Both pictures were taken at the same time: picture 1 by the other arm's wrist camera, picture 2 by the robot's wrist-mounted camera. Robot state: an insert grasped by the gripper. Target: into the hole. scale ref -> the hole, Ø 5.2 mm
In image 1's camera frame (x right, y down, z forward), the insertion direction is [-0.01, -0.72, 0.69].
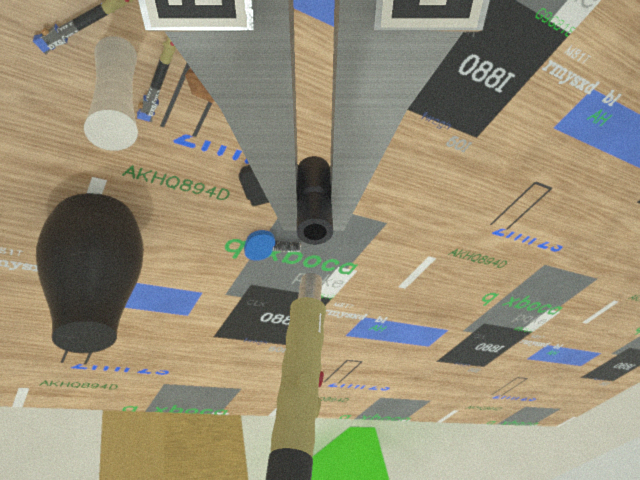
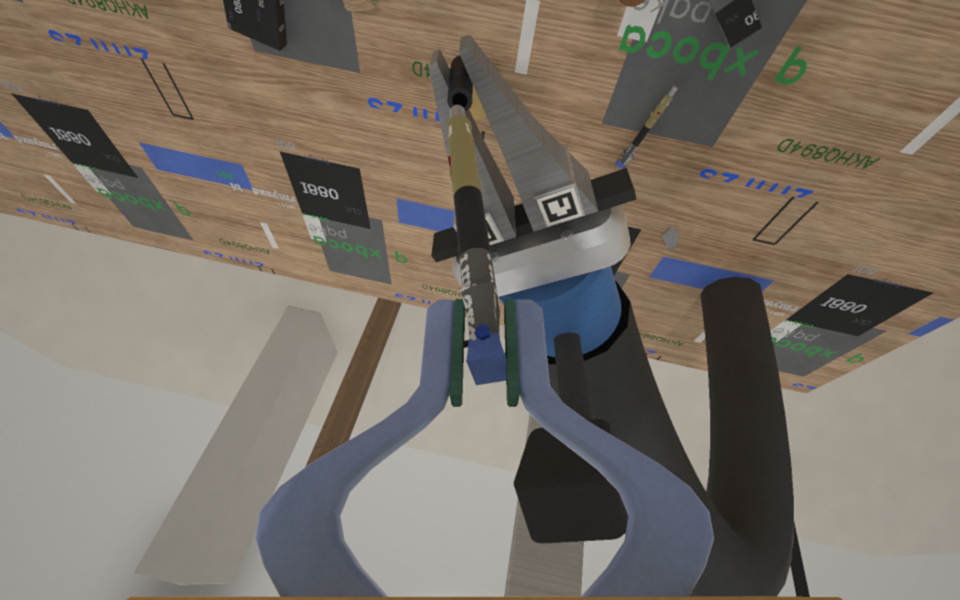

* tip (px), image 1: (311, 280)
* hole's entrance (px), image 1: (315, 232)
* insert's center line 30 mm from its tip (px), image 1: (296, 409)
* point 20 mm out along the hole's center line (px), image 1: (316, 304)
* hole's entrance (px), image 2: (459, 100)
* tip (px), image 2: (457, 112)
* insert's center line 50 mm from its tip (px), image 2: (472, 230)
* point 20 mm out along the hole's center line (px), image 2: (457, 136)
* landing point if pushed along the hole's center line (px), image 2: (458, 92)
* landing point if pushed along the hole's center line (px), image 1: (311, 240)
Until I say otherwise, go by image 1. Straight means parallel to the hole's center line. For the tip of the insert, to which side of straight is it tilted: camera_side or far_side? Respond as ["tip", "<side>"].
["tip", "far_side"]
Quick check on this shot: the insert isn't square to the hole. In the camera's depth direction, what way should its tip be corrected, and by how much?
Toward the camera, 3°
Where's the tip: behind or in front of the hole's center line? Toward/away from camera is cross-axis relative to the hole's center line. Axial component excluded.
behind
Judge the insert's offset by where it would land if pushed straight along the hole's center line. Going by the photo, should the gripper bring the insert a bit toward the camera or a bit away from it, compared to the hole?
A bit toward the camera, 2.6 mm.
